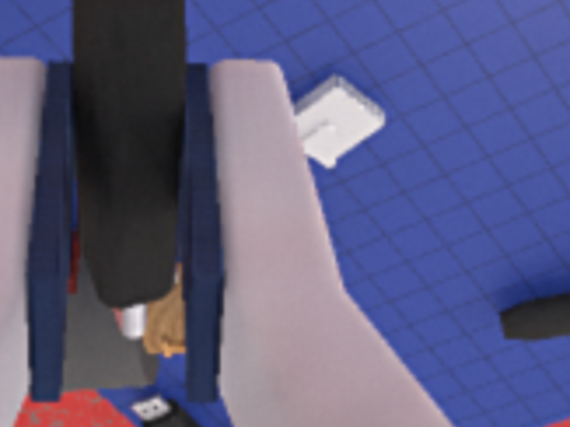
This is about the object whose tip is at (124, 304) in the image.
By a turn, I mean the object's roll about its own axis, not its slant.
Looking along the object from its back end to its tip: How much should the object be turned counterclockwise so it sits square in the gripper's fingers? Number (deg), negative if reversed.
-17
